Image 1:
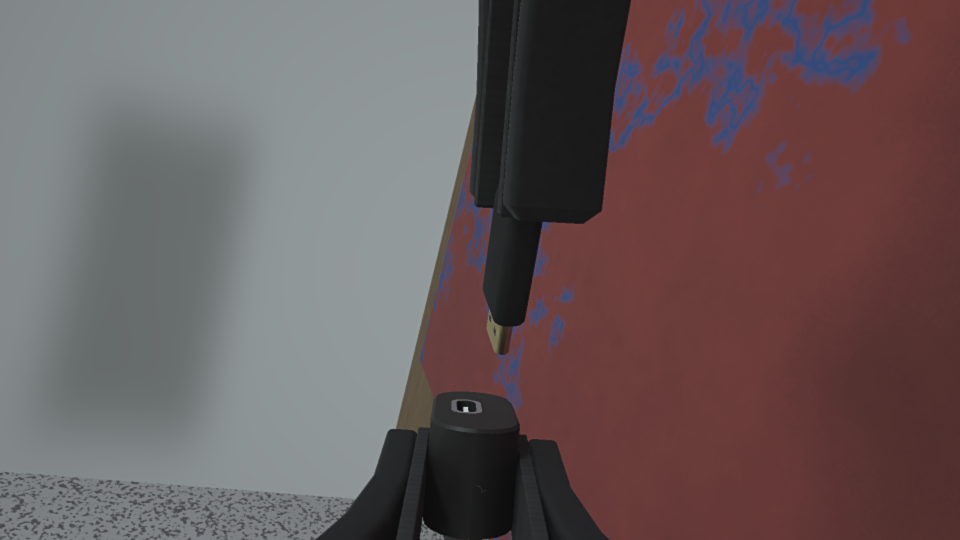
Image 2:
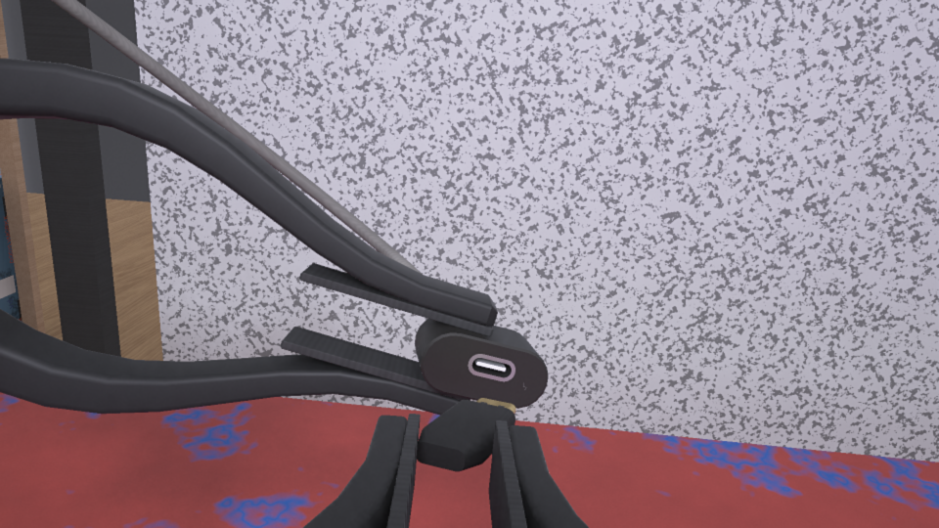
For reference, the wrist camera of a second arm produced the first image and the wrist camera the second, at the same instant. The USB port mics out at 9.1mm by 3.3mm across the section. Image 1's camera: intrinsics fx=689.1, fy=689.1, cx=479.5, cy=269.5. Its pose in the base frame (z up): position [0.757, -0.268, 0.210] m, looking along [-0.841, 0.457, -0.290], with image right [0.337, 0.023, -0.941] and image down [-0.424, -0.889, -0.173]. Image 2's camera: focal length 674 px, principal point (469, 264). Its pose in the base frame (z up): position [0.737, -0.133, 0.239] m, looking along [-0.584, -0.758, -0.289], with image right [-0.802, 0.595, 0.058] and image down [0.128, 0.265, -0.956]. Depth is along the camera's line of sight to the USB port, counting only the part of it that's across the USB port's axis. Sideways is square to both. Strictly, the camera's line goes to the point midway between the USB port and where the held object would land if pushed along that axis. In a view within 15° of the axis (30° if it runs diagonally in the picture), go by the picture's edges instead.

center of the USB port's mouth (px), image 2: (491, 367)
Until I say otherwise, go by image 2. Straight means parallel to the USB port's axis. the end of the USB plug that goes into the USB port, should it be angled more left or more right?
left
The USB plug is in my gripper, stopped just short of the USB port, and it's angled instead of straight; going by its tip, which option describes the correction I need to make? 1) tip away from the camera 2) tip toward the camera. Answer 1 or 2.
2
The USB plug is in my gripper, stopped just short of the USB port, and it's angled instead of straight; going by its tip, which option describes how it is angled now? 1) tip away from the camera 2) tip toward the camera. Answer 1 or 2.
1
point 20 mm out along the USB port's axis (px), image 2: (512, 403)
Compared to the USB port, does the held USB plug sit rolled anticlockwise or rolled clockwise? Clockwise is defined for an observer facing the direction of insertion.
anticlockwise
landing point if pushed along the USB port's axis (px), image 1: (491, 408)
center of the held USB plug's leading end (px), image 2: (496, 406)
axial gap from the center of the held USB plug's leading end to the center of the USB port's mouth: 11.3 mm
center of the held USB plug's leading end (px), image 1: (497, 340)
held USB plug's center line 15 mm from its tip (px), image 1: (509, 263)
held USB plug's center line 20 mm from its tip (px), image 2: (462, 436)
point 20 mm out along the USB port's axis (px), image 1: (475, 287)
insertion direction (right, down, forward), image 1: [-0.08, 1.00, 0.01]
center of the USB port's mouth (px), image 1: (466, 406)
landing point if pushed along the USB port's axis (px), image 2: (486, 385)
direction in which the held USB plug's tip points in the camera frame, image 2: [0.34, -0.07, 0.94]
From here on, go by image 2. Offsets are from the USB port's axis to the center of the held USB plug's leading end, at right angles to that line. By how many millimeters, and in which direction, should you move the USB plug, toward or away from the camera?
3.1 mm toward the camera
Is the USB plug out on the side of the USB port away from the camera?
Yes
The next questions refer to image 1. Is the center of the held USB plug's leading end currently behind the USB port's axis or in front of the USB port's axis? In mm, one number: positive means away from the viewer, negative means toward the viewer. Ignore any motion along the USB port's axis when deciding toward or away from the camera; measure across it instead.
0.3
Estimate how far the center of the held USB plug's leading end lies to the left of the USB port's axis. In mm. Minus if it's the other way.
-4.3
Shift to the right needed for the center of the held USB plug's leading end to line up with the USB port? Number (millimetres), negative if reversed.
-4.3
